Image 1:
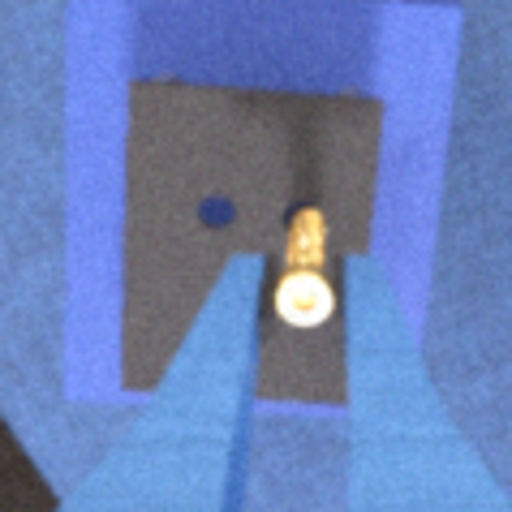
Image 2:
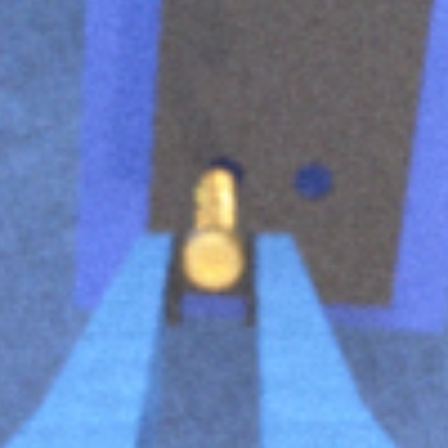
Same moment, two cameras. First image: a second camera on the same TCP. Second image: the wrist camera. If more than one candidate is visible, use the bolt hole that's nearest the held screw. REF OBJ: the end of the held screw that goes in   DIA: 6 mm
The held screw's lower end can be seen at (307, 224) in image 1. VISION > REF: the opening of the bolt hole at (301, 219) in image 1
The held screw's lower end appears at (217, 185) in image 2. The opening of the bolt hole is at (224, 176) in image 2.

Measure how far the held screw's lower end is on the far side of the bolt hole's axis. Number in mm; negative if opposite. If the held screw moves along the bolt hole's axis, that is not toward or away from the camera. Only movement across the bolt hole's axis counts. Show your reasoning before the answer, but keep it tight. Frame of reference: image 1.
Image 1: tip at (307, 224), bolt hole at (301, 219)
Image 2: tip at (217, 185), bolt hole at (224, 176)
Let g be the gap along the axis, d the offset away from image 1's camera, and s the offset to the right in image 1
s ≈ 1.2 mm
In image 1 it looks 0.9 mm out along the axis: 0.41 g + 0.91 d - 0.01 s = 0.9
In image 2 it looks 1.7 mm out along the axis: 0.4 g - 0.92 d - 0.02 s = 1.7
Solving: g = 3.2 mm, d = -0.5 mm
So: -0.5

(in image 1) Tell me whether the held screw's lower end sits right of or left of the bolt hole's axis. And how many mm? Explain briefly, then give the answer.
Tip at (307, 224), bolt hole at (301, 219)
Gap along the axis ≈ 3.2 mm
Pushed straight in, it lands at (308, 216)
Its miss has a component of 6.5 px right
Scale that way ≈ 5.31 px/mm
Offset = 6.5 / 5.31 = 1.2 mm
So: Right, 1.2 mm
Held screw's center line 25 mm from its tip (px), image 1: (304, 287)
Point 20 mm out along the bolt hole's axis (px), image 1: (298, 267)
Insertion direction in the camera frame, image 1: [-0.02, -0.33, 0.94]
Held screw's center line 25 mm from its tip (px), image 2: (214, 249)
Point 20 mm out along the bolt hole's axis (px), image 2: (222, 224)
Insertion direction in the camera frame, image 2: [-0.02, -0.33, 0.94]
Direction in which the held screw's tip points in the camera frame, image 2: [-0.02, -0.33, 0.94]
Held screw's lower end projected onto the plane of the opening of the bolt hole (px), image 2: (217, 178)
